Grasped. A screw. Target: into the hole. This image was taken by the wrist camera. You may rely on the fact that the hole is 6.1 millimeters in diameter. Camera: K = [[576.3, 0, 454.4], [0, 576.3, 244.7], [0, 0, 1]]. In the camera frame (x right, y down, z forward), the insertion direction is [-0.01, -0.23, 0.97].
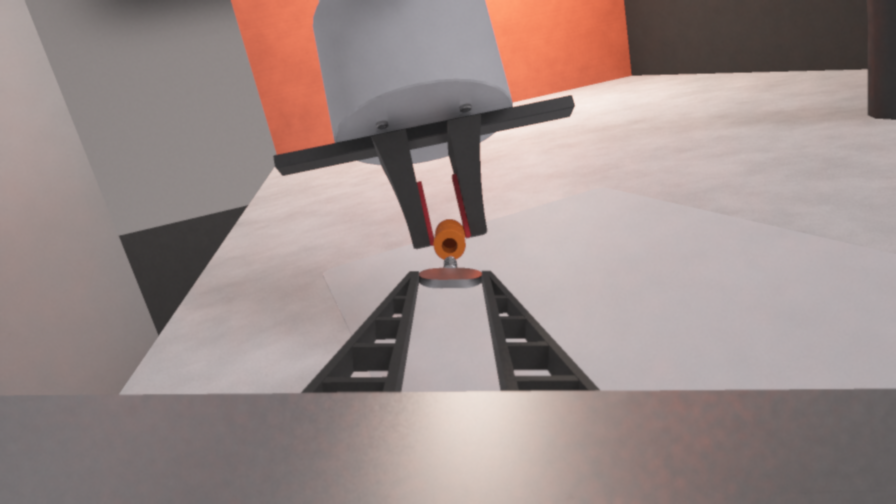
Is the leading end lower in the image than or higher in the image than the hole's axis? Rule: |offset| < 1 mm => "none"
lower
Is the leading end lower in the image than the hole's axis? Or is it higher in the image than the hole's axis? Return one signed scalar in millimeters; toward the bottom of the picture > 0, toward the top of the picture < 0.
3
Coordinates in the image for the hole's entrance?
(449, 245)
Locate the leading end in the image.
(450, 263)
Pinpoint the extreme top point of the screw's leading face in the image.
(450, 256)
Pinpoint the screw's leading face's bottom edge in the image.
(450, 269)
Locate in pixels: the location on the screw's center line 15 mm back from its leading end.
(450, 274)
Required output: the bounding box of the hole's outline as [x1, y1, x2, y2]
[441, 237, 457, 253]
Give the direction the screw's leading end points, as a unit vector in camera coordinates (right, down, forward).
[-0.01, -0.23, 0.97]
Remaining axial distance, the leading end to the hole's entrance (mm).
Can't tell exactly from nearly end-on: about 10 to 32 mm. A look from the side would help.
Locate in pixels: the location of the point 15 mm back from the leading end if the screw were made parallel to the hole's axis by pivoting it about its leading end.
(450, 274)
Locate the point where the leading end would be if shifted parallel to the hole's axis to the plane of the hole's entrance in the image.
(450, 253)
